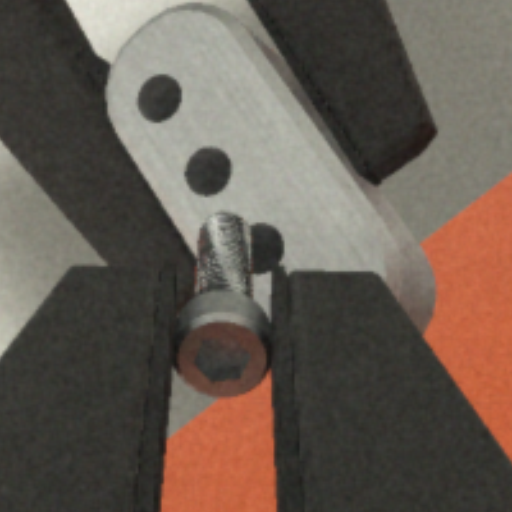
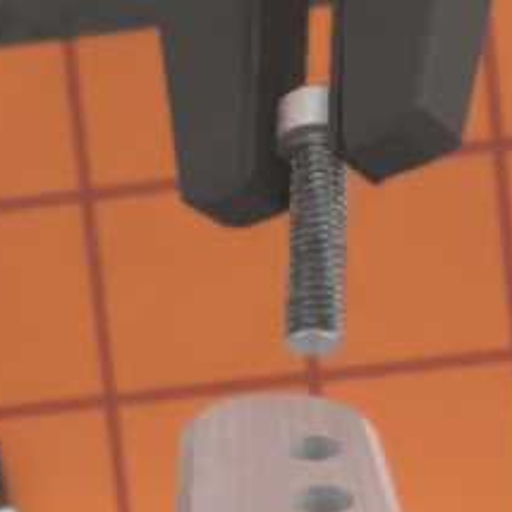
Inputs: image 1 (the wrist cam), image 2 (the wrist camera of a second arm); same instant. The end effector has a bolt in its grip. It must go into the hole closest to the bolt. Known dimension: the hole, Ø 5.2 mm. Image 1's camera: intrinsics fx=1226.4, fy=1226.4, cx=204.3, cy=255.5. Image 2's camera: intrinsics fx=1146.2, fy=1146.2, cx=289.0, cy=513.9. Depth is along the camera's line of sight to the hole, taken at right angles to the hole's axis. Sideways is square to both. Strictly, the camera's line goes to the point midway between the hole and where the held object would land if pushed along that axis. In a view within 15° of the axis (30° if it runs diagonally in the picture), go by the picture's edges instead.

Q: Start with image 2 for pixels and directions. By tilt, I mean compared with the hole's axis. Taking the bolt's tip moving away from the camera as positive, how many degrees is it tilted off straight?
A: -41°
